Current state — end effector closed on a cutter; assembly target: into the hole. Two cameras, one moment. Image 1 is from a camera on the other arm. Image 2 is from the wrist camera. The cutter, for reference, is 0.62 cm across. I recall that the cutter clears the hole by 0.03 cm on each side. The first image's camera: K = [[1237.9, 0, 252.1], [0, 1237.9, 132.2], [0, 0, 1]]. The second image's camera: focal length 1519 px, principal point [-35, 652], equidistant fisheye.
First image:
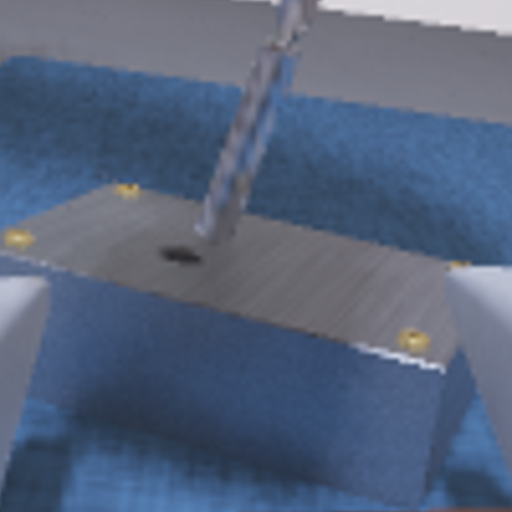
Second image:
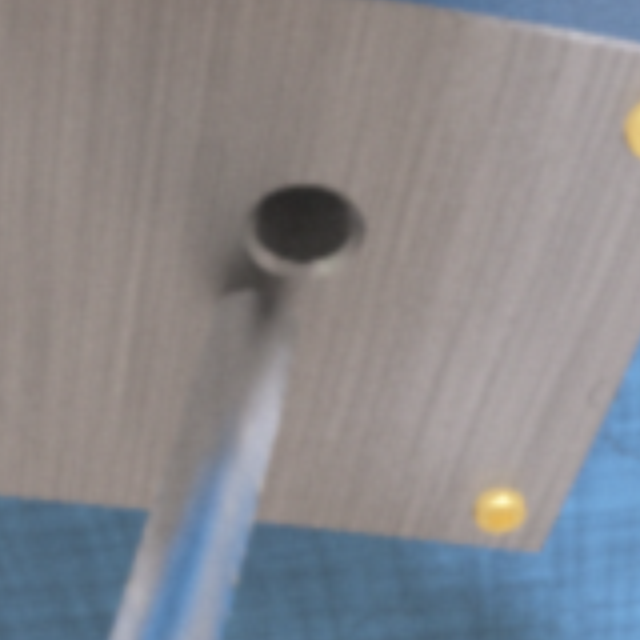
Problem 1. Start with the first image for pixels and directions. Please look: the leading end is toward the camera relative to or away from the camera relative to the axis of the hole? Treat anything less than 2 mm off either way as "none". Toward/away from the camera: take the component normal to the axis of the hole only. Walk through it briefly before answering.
The first image: leading end at [212, 236], hole at [182, 254]
The second image: leading end at [257, 319], hole at [304, 232]
Let g be the gap along the axis, d the offset away from the first image's camera, and s the offset to the right in the first image
s ≈ 4.3 mm
In the first image it looks 3.4 mm out along the axis: 0.95 g + 0.3 d = 3.4
In the second image it looks 5.8 mm out along the axis: 0.63 g + 0.77 d + 0.08 s = 5.8
Solving: g = 1.8 mm, d = 5.6 mm
Answer: Away
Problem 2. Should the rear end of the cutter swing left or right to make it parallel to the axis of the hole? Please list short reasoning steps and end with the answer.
Leading end at [212, 236]
30 mm back along its center line: [277, 60]
If it were straight, that would be at [239, 48]
The difference has a component of 38.5 px right
At about 6.61 px/mm, that's 38.5 / 6.61 = 5.8 mm
Its rear end leans asin(5.8 / 30) = 11° that way, so its leading end points left
Answer: Left
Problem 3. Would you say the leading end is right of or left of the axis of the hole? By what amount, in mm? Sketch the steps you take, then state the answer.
Leading end at [212, 236], hole at [182, 254]
Gap along the axis ≈ 1.7 mm
Pushed straight in, it lands at [211, 247]
Its miss has a component of 28.0 px right
Scale that way ≈ 6.46 px/mm
Offset = 28.0 / 6.46 = 4.3 mm
Answer: Right, 4.3 mm
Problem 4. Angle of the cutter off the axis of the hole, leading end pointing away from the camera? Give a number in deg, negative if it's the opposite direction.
4
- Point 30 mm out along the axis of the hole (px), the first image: [208, 61]
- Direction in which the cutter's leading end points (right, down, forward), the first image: [-0.33, 0.91, 0.25]
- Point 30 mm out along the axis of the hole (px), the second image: [328, 586]
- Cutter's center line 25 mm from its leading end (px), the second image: [179, 594]
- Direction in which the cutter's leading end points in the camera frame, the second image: [0.30, -0.78, 0.55]
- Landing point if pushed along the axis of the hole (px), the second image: [256, 303]
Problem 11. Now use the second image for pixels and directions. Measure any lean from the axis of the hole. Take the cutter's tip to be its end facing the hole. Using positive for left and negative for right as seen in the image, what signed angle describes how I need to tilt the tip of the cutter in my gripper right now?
12°
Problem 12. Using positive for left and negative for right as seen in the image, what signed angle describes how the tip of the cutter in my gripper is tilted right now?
-12°
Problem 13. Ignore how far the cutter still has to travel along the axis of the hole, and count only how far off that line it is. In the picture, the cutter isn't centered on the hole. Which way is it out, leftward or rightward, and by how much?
Leftward, 3.6 mm
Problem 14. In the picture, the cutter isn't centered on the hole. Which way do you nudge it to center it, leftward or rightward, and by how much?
Rightward, 3.6 mm
